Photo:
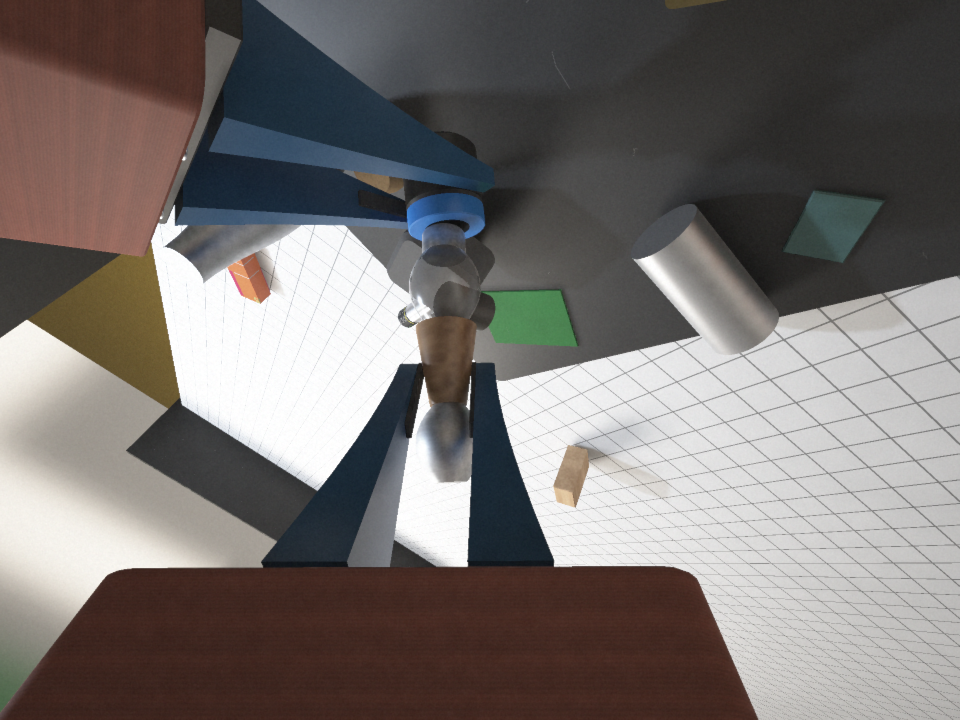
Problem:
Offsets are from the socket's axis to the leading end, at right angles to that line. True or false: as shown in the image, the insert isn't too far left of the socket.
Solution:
False
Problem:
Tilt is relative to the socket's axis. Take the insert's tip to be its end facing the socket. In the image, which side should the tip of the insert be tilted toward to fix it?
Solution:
Left
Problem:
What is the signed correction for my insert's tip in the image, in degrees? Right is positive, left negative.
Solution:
-4°
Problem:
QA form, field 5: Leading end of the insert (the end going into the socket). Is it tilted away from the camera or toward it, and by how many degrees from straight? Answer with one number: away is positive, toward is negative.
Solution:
12°
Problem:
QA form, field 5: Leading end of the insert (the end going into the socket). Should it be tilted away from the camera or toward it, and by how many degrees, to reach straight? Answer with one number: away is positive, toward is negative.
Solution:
-12°
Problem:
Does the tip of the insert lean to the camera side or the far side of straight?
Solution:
It leans to the far side, by 12°.
